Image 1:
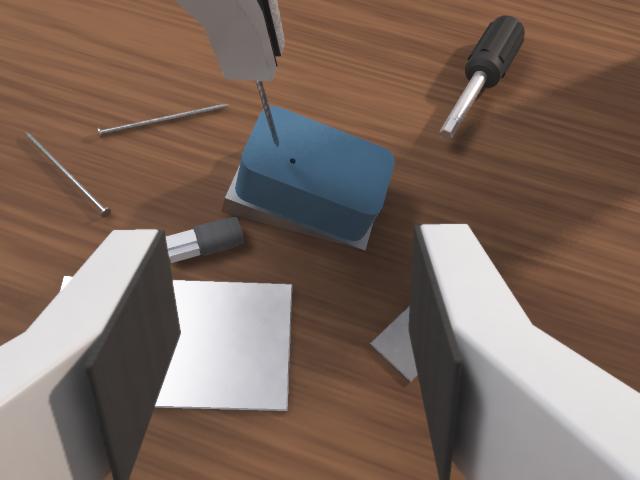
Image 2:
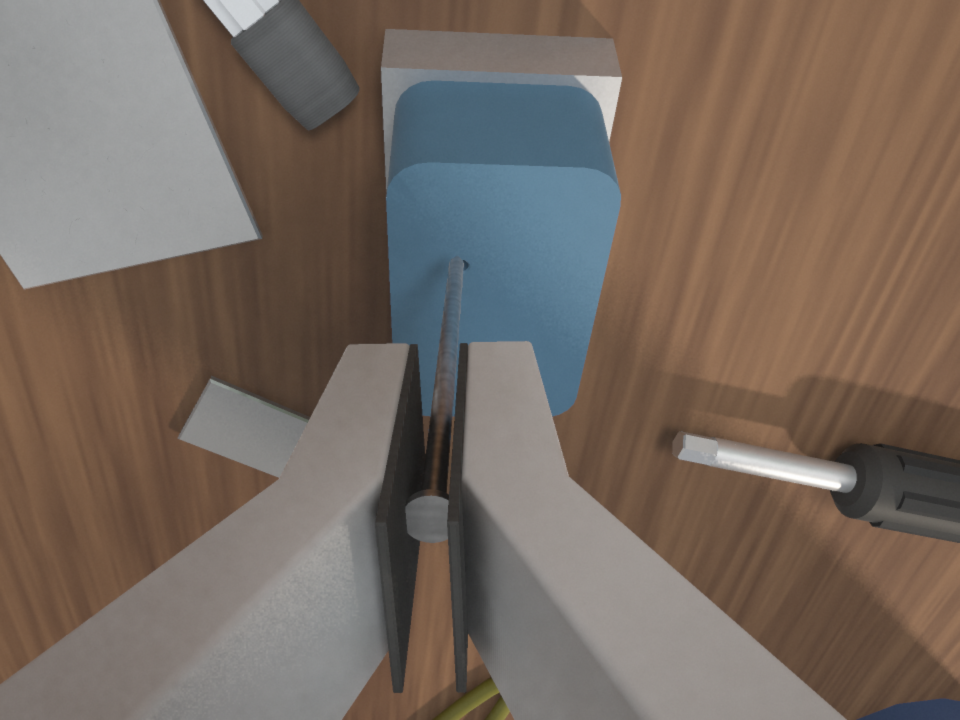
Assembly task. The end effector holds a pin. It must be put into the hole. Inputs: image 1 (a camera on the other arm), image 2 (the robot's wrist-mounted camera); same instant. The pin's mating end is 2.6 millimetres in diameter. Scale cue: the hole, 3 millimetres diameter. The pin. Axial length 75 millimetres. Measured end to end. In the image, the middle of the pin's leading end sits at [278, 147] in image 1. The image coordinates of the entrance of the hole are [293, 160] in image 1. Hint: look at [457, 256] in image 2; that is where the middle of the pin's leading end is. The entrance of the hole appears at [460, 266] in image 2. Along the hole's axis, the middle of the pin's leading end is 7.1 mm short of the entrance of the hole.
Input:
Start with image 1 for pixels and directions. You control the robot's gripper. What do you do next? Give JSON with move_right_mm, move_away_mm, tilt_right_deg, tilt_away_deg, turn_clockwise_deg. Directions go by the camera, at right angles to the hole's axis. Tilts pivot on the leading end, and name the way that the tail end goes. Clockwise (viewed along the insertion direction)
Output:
{"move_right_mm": 8.8, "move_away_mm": 0.4, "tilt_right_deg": 21, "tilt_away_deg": 1, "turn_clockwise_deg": 0}
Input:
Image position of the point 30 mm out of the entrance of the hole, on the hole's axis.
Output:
[306, 121]
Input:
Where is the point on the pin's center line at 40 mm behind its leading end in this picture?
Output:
[259, 84]
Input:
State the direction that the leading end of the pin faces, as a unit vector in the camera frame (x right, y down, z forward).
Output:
[0.13, 0.51, 0.85]
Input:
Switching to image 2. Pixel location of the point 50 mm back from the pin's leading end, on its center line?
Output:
[443, 394]
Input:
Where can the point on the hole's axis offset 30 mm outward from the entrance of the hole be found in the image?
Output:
[461, 384]
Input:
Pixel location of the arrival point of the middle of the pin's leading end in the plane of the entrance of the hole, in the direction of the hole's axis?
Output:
[457, 231]
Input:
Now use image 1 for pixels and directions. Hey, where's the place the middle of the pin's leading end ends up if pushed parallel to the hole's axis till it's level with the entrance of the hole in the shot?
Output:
[275, 155]
